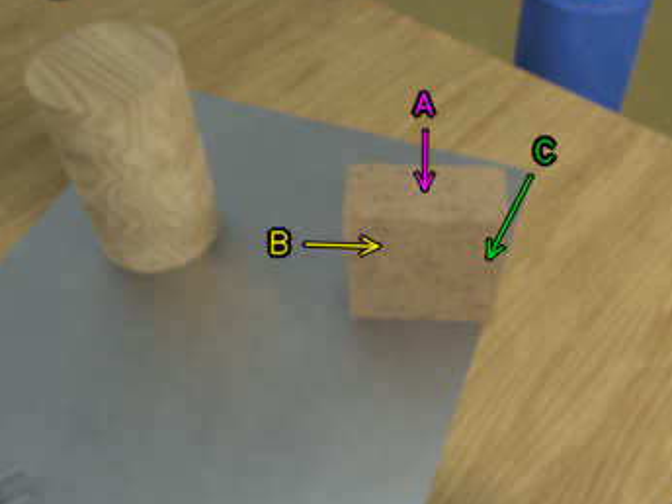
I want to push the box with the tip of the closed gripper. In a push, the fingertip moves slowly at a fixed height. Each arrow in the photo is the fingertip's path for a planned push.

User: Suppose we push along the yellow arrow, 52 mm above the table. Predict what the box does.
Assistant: It slides, and turns counterclockwise by about 10° (seen from above).
